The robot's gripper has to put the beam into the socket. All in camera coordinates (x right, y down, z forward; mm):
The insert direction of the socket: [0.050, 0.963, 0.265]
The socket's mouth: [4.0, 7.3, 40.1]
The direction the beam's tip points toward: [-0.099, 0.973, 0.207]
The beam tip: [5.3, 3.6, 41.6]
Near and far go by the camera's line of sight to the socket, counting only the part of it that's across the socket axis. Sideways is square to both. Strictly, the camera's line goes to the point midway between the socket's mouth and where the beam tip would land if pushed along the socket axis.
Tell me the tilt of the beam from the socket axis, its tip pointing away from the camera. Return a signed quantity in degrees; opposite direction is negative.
-4

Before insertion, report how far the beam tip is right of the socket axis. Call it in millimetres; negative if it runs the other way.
+1.2

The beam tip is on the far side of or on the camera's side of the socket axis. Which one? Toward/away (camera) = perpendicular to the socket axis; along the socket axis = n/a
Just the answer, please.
far side

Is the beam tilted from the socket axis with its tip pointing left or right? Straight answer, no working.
left
